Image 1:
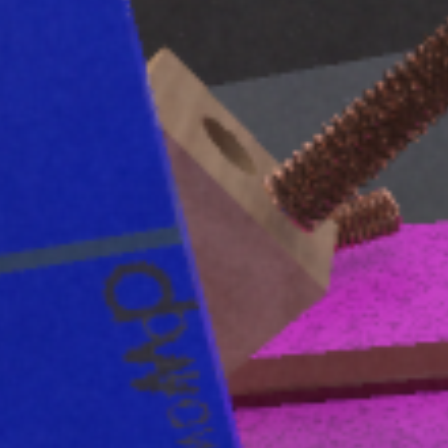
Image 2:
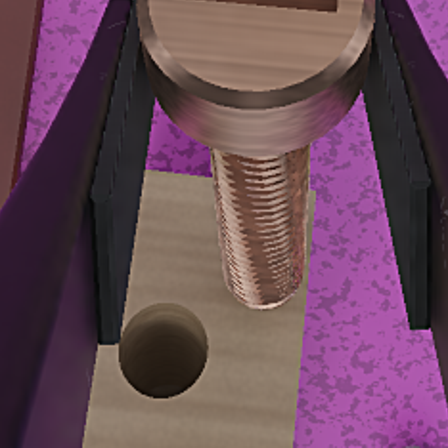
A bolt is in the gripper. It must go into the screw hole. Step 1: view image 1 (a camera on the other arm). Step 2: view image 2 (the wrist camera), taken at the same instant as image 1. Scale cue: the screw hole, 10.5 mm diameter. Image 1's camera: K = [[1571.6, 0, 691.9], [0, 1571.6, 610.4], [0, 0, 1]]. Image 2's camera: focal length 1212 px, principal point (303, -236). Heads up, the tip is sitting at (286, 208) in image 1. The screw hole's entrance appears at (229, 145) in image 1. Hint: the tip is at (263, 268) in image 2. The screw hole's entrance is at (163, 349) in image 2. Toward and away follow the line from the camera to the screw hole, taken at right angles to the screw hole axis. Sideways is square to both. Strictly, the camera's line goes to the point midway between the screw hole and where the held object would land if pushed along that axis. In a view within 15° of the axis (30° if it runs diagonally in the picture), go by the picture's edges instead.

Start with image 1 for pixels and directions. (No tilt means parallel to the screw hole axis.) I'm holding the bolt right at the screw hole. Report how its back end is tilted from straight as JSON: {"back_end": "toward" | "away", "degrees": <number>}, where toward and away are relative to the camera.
{"back_end": "away", "degrees": 3}
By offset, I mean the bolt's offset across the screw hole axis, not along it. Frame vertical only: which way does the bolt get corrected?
Toward the top
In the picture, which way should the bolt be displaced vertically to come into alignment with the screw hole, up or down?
Up
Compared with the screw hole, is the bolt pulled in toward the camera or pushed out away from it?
Pulled in
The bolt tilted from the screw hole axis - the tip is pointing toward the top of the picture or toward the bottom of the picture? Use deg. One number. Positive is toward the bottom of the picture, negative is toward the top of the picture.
0
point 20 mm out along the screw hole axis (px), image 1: (331, 55)
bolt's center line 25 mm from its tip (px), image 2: (261, 189)
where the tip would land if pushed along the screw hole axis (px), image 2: (262, 275)
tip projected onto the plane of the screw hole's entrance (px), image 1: (272, 220)
